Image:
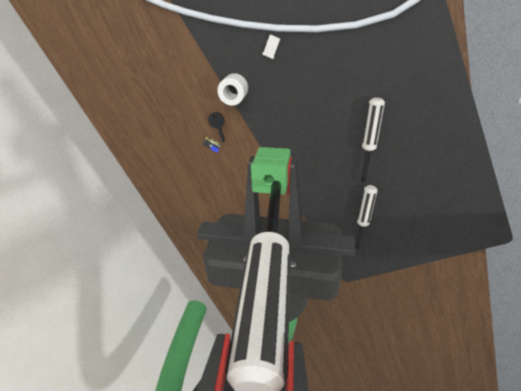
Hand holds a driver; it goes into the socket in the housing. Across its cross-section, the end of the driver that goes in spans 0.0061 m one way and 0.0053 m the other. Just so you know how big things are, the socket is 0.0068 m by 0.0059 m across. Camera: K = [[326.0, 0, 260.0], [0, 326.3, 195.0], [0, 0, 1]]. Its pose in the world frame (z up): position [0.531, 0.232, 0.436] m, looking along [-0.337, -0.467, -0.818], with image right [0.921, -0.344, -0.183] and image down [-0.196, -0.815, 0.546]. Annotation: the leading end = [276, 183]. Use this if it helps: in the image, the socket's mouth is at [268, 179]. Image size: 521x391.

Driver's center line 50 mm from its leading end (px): [270, 239]
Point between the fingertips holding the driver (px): [259, 344]
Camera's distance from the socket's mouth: 20.1 cm
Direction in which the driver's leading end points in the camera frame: [0.10, -0.57, 0.81]
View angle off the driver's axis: 33°
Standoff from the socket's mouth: 0.9 mm
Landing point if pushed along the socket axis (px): [276, 183]
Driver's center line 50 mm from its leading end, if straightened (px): [261, 238]
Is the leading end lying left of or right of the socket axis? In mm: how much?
Right, 5.4 mm
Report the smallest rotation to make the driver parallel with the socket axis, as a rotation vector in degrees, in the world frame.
[-2, -5, 0]
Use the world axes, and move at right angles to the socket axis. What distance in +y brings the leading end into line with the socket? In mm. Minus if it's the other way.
+3.5
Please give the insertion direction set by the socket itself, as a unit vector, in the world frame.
[0.01, 0.02, -1.00]
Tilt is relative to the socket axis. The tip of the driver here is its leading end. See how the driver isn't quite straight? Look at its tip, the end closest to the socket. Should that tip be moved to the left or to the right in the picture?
Right
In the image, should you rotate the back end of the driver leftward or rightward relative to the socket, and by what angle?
Leftward, 5°
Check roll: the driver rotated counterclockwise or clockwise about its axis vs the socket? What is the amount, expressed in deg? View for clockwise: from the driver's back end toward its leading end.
Can't tell exactly from this view: somewhere between 23° clockwise and 5° counterclockwise. I'd look again from closer, or from another side.
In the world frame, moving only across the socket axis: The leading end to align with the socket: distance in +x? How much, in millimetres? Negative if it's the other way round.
-4.2
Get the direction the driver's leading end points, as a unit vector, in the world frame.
[-0.07, 0.05, -1.00]
